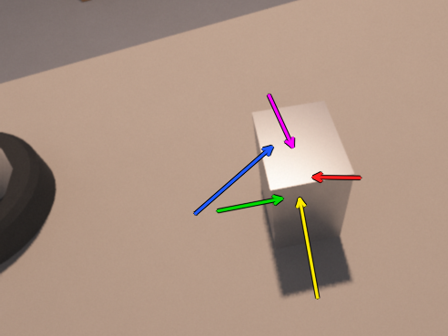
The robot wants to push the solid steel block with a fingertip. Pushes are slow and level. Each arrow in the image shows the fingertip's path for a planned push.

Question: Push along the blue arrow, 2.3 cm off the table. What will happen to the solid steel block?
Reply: It slides, and turns clockwise by about 35° (seen from above).
